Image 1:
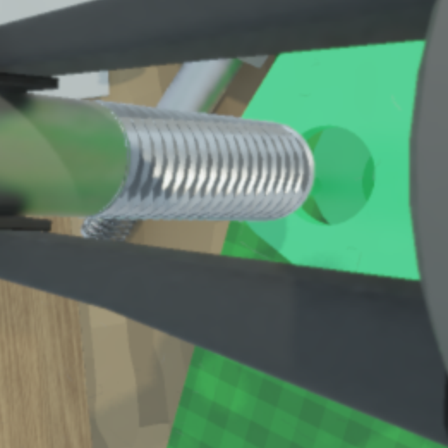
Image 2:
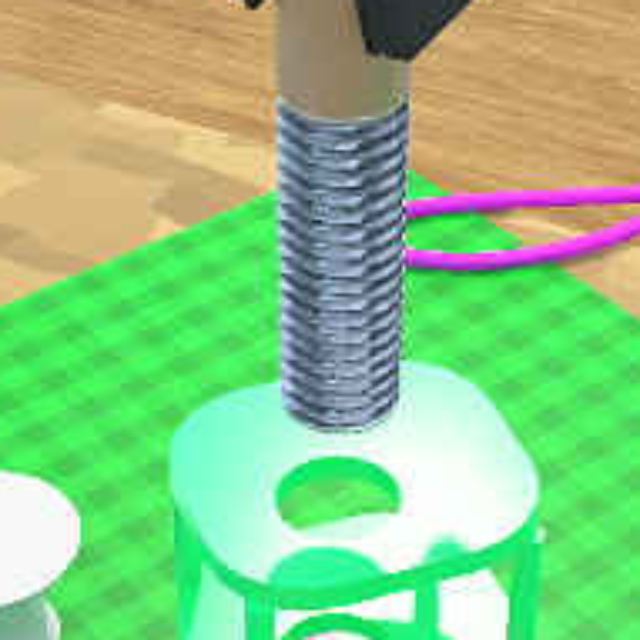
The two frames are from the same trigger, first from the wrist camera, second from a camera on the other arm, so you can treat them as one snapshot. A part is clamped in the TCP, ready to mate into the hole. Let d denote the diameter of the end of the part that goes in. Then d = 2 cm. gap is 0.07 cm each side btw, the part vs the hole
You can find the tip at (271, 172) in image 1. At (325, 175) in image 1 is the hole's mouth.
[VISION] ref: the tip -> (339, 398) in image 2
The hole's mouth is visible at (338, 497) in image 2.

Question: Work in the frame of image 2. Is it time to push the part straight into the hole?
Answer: Yes. It's lined up and straight, so push it straight in.
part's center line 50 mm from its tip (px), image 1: (112, 160)
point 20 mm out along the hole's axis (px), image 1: (275, 171)
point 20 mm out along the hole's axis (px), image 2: (339, 405)
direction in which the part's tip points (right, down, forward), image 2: [-0.01, 0.81, 0.58]
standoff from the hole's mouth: 21.5 mm
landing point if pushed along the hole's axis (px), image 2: (338, 497)
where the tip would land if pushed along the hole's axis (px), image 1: (325, 175)
